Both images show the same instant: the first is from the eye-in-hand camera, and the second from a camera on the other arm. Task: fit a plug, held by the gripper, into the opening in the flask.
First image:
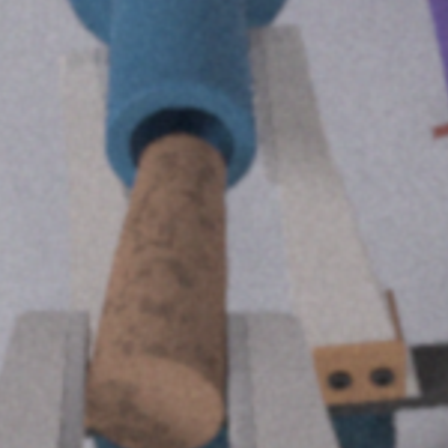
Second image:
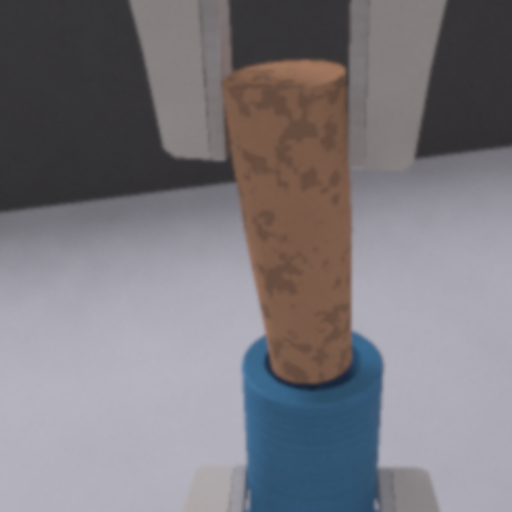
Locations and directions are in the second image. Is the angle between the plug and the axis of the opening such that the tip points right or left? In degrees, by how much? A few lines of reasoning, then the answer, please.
Tip at (311, 360)
30 mm back along its center line: (292, 165)
If it were straight, that would be at (312, 169)
The difference has a component of 20.2 px left
At about 7.8 px/mm, that's 20.2 / 7.8 = 2.6 mm
Its tail end leans asin(2.6 / 30) = 5° that way, so its tip points right
Final answer: Right, 5 degrees

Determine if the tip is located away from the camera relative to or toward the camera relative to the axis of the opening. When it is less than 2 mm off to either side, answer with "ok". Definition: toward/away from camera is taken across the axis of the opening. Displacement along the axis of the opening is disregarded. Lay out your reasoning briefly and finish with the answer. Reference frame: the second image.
The second image: tip at (311, 360), opening at (312, 360)
The first image: tip at (182, 170), opening at (181, 147)
Let g be the gap along the axis, d the offset away from the second image's camera, and s the offset to the right in the second image
s ≈ -0.1 mm
In the second image it looks 0.0 mm out along the axis: 0.81 g + 0.59 d = 0.0
In the first image it looks 3.1 mm out along the axis: 0.64 g - 0.77 d - 0.1 s = 3.1
Solving: g = 1.8 mm, d = -2.5 mm
Final answer: Toward

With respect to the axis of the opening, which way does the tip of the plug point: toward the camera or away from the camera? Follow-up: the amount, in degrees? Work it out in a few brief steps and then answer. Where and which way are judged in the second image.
If it were straight, the plug would be seen about 54° from end-on
It's seen about 57° from end-on
Its tail end leans 57 - 54 = 3° away from the camera, so its tip points toward the camera
Final answer: Toward, 3 degrees

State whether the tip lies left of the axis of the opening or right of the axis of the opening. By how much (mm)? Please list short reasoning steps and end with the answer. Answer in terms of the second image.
Tip at (311, 360), opening at (312, 360)
Gap along the axis ≈ 1.8 mm
Pushed straight in, it lands at (311, 370)
Its miss has a component of 1.0 px left
Scale that way ≈ 6.72 px/mm
Offset = 1.0 / 6.72 = 0.1 mm
Final answer: Left, 0.1 mm
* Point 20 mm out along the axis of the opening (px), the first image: (183, 250)
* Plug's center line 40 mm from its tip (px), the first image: (153, 396)
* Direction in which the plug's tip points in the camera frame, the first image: [0.12, -0.54, 0.83]
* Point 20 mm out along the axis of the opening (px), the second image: (313, 242)
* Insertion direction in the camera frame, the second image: [0.00, 0.85, 0.52]
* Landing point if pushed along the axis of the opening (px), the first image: (182, 161)
